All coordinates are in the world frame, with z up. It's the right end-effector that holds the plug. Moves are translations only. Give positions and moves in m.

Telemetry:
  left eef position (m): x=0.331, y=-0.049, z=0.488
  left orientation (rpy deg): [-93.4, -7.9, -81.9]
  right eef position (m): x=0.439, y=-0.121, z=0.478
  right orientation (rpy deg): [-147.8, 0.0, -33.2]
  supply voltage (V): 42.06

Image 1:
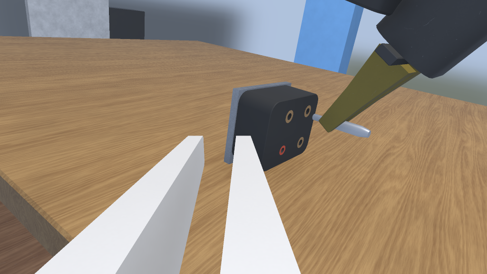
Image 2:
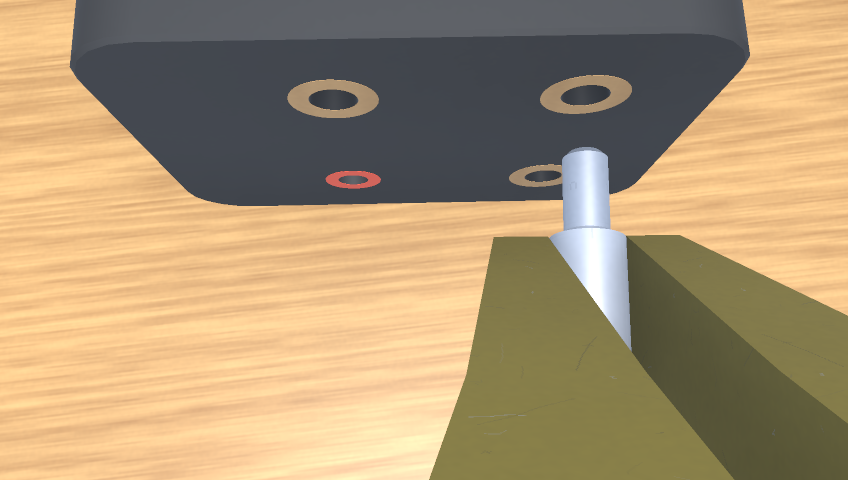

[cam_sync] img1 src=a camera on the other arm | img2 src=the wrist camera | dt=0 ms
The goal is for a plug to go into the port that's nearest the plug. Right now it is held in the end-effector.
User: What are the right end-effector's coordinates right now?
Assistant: x=0.439, y=-0.121, z=0.478
